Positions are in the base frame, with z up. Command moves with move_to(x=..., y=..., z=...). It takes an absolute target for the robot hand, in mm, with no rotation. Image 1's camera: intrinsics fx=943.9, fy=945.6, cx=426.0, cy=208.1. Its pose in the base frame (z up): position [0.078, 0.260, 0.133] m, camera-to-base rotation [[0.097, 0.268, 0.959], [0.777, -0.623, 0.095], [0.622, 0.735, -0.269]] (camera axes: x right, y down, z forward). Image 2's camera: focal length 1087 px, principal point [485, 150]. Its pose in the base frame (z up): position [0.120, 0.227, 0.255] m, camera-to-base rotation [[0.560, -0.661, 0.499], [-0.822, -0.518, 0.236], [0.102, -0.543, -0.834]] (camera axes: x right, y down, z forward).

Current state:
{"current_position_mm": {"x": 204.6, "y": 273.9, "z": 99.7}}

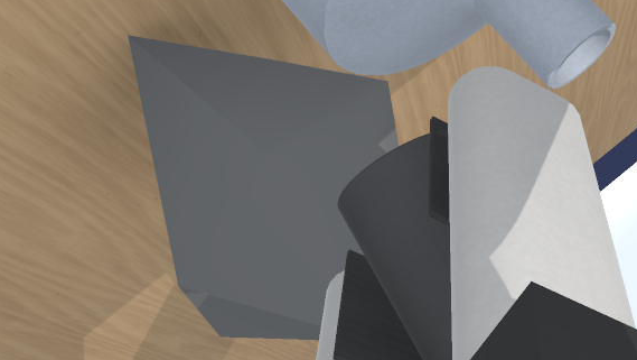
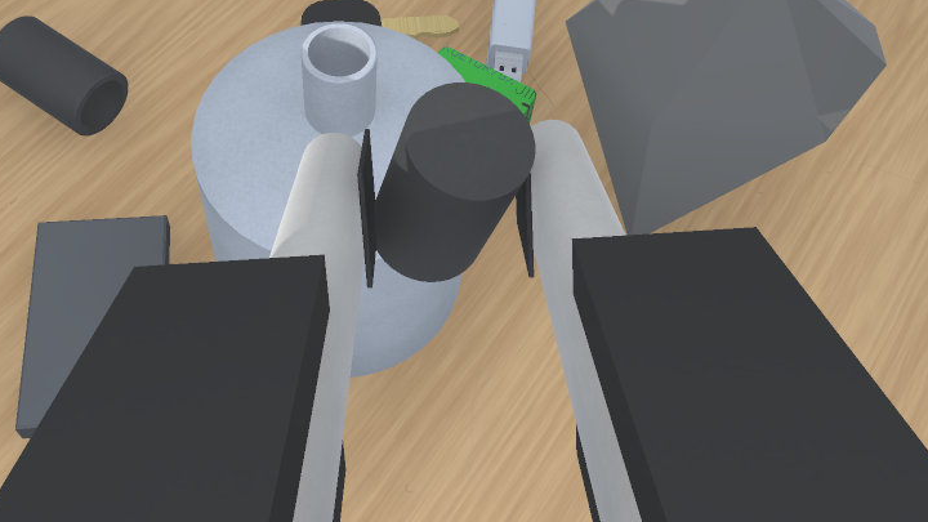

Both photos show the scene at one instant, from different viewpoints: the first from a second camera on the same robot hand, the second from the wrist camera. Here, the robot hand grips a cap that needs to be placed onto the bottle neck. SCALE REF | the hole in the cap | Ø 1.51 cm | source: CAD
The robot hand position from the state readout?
{"x": 204.6, "y": 273.9, "z": 99.7}

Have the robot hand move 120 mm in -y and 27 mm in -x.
move_to(x=177.6, y=153.9, z=99.7)
